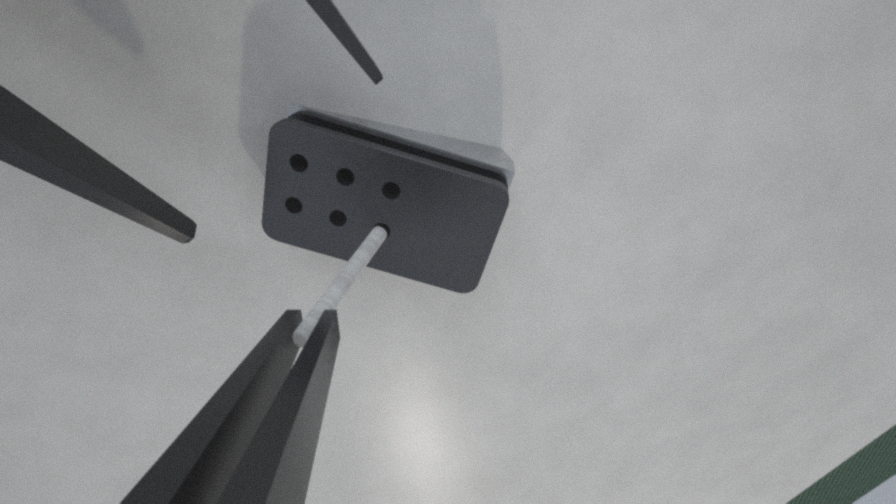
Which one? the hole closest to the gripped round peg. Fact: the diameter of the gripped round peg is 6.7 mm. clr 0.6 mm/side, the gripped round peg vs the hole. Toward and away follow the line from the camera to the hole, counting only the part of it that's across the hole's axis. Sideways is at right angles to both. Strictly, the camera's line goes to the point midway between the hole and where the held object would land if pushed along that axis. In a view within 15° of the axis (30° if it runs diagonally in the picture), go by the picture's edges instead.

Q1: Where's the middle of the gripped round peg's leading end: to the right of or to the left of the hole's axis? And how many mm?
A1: 0 mm
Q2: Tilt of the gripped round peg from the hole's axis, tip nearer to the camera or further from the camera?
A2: Nearer
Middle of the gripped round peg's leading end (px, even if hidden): [380, 232]
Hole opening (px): [381, 231]
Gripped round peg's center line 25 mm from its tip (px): [355, 265]
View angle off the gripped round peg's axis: 40°
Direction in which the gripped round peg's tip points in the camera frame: [0.26, -0.55, 0.79]
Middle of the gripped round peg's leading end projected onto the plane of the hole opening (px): [380, 231]
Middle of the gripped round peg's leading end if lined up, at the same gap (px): [381, 232]
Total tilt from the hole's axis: 12°
